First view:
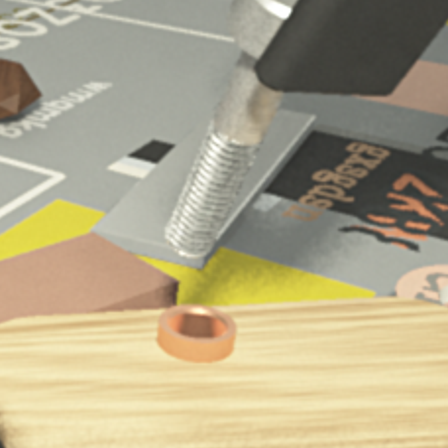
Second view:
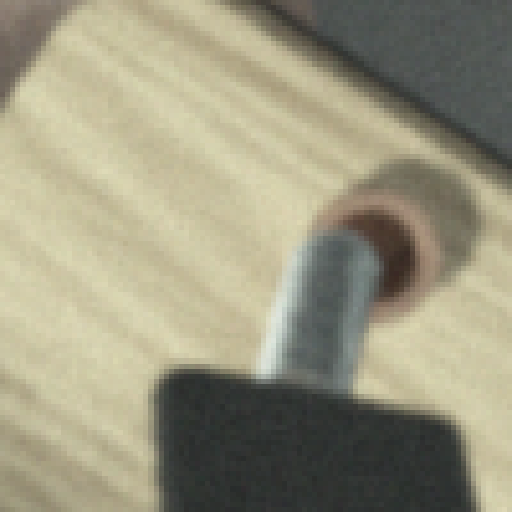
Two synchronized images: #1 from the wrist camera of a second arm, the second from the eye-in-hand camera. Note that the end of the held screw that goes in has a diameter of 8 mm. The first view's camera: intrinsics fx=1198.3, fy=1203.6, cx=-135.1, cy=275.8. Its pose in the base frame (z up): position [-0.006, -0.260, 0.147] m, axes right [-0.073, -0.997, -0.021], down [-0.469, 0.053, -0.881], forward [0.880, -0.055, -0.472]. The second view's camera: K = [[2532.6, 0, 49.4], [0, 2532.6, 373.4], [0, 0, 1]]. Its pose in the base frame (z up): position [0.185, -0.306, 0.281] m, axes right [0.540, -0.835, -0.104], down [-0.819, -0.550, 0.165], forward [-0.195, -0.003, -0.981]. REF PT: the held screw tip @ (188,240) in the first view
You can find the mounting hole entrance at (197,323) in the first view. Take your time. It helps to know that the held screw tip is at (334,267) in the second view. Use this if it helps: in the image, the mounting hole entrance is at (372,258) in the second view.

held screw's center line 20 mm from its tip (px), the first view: (229,148)
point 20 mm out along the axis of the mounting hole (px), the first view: (211,215)
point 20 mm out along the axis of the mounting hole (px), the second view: (377,286)
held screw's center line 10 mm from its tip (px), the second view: (320,323)
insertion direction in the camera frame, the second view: [0.10, -0.16, 0.98]
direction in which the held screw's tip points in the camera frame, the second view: [0.21, -0.50, 0.84]
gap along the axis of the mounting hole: 16.2 mm
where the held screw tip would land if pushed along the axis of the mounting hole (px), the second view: (333,246)
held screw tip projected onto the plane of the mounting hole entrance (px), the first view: (177,327)
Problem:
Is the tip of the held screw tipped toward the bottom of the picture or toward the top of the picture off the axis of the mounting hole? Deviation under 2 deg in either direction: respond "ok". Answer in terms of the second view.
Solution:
up
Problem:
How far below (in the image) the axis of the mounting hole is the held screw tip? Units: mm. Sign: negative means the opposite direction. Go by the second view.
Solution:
-1.1
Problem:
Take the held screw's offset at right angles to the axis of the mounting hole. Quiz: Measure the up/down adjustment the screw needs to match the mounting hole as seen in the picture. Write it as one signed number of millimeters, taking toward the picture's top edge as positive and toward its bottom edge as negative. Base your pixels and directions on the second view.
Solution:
-1.1 mm
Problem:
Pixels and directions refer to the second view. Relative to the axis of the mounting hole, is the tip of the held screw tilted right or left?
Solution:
right
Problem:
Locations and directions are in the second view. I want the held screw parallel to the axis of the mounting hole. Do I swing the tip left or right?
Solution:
left
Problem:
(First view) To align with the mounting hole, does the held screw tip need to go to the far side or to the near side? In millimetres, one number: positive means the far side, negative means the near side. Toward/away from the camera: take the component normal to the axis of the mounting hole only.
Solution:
2.3
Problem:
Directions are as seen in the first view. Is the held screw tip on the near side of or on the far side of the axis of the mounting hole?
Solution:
near side
